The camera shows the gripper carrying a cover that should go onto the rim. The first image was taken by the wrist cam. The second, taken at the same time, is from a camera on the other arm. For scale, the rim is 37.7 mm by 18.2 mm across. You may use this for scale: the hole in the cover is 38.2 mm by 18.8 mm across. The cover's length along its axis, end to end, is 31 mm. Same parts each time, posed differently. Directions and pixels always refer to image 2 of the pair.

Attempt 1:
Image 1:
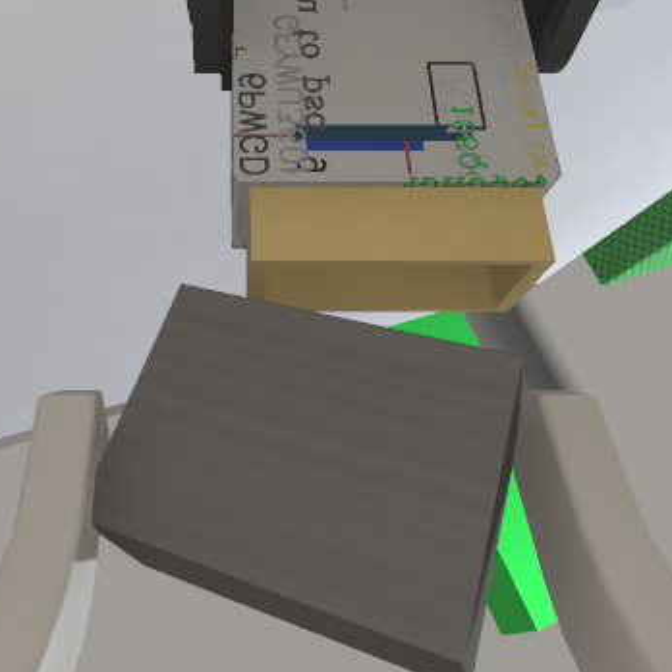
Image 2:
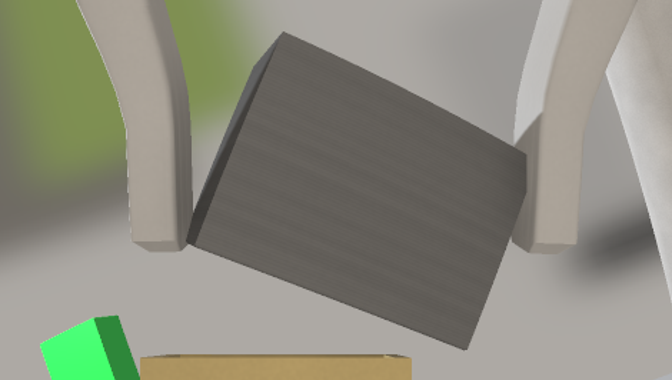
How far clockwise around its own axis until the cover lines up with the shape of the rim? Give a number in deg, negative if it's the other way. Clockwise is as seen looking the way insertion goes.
17

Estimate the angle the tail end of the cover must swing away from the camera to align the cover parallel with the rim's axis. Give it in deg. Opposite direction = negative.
5

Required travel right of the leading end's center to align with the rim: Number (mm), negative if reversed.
-6

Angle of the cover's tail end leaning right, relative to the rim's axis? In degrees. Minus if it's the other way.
21
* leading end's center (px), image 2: (318, 293)
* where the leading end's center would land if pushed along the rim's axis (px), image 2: (318, 356)
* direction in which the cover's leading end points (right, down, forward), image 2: [-0.36, 0.93, 0.07]

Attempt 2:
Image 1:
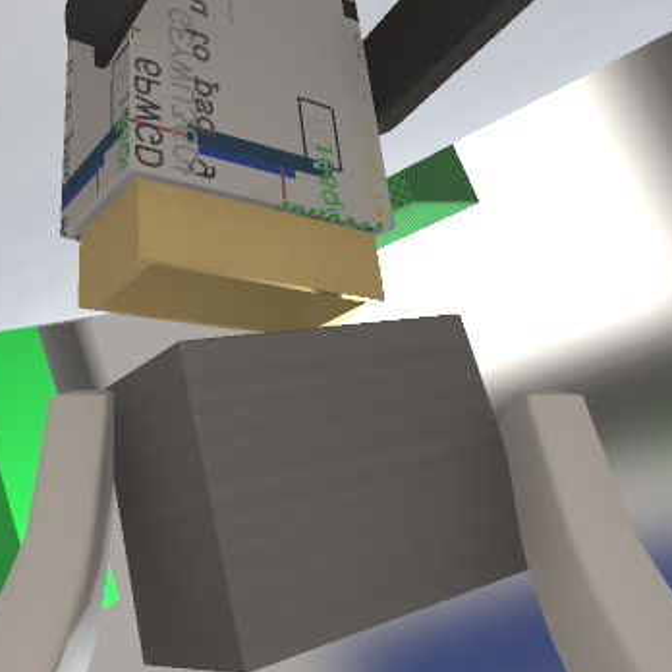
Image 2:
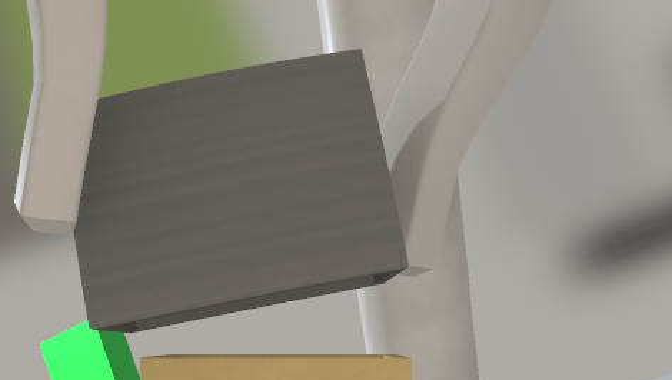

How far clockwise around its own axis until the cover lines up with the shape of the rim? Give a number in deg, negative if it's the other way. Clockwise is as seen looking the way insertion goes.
3

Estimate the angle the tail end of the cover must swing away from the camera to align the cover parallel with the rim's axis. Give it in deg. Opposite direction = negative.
-1

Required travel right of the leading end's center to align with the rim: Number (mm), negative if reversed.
4

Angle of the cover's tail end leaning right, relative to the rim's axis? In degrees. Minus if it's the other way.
-11
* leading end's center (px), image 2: (252, 303)
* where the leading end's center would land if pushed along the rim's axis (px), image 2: (252, 357)
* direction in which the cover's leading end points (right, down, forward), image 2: [0.19, 0.98, 0.00]

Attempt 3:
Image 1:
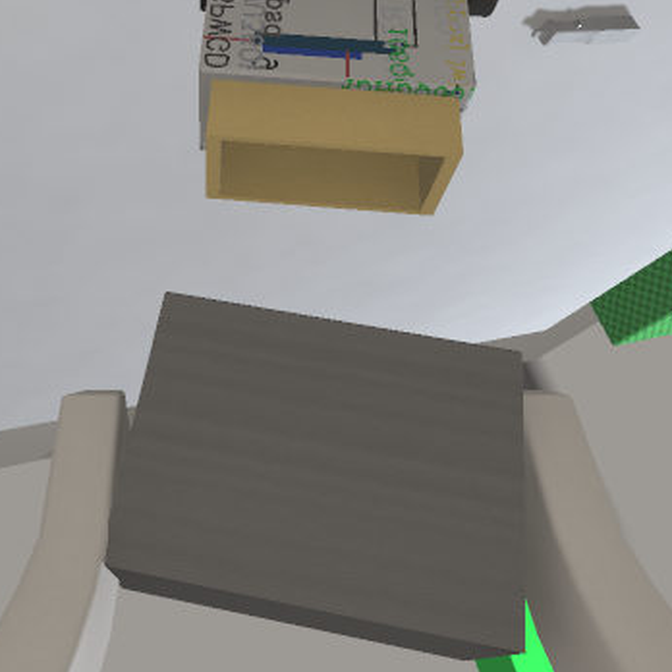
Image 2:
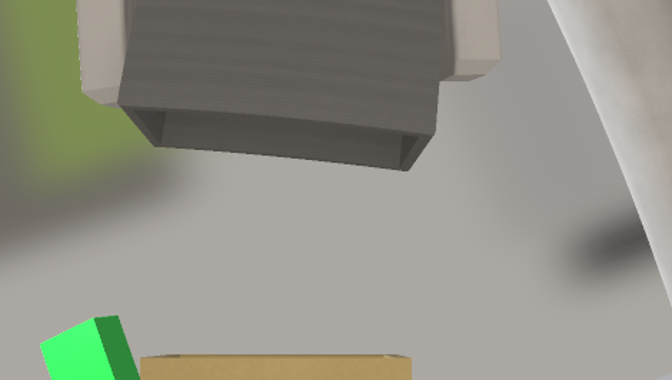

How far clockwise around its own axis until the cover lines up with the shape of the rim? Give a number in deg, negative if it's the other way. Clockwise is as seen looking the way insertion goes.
1

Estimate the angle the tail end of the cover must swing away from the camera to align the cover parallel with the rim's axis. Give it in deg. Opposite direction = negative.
1

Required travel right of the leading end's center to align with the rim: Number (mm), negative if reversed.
0

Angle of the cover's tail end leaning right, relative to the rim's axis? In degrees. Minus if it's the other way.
6
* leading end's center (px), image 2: (276, 138)
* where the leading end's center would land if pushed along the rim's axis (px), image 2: (275, 357)
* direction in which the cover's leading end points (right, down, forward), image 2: [-0.11, 0.99, 0.02]

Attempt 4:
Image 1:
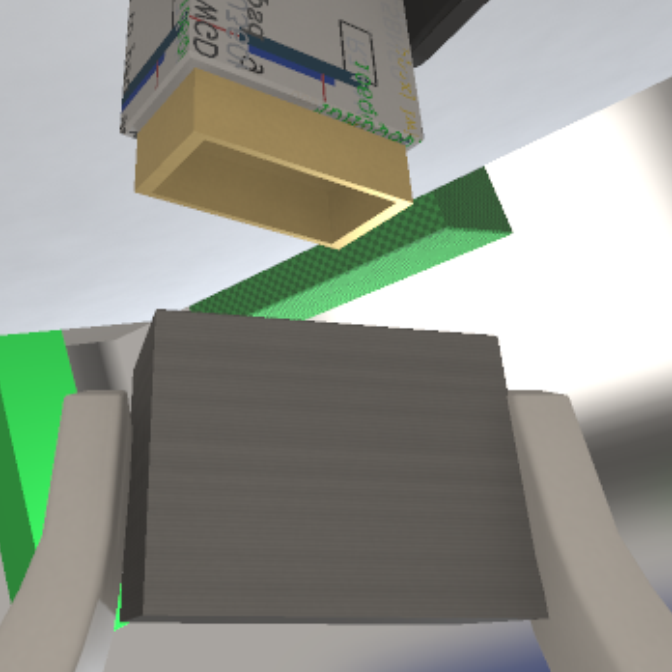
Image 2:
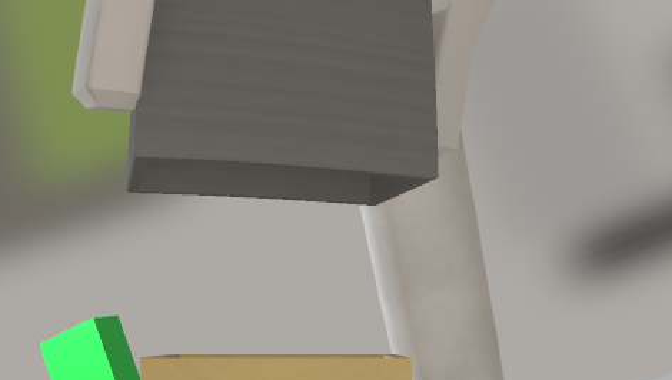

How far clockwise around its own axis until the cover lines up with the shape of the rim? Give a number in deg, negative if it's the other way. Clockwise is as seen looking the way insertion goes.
19

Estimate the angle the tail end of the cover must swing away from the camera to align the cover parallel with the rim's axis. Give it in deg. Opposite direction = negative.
0

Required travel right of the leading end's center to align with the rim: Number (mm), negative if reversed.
1

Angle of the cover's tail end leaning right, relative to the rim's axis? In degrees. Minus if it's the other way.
0
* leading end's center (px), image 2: (274, 183)
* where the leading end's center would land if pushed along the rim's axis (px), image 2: (273, 357)
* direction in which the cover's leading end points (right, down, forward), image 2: [0.00, 1.00, 0.01]

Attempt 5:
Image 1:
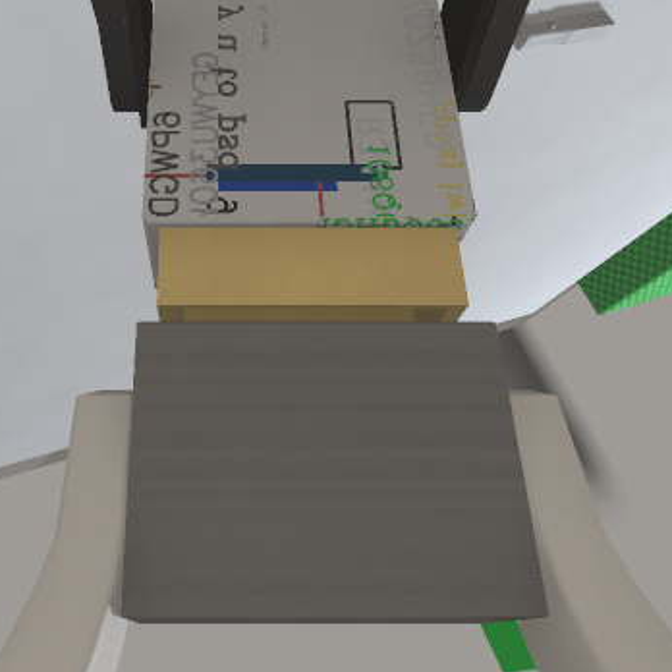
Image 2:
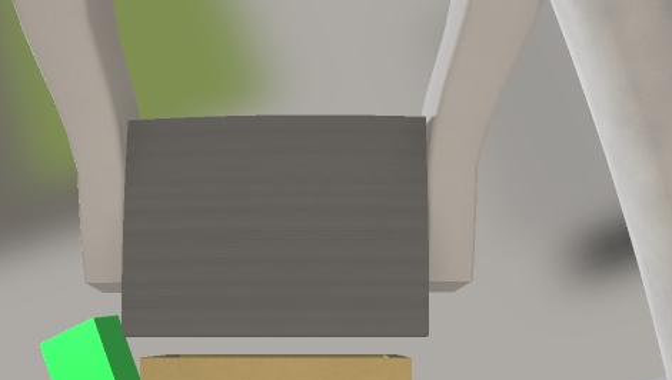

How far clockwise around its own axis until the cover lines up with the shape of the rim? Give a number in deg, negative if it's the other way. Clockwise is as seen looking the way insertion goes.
0

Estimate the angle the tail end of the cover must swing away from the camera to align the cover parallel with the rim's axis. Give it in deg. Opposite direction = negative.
0

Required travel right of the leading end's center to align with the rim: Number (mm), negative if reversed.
0

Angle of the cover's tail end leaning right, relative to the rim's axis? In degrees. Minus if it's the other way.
0
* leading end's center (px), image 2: (278, 337)
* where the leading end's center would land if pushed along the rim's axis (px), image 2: (278, 356)
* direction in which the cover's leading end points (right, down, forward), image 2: [0.00, 1.00, 0.01]
